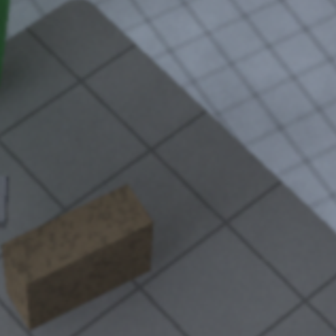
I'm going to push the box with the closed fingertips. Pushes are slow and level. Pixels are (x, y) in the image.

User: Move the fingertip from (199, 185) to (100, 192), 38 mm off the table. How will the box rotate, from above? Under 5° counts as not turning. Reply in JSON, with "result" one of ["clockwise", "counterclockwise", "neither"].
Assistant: {"result": "counterclockwise"}
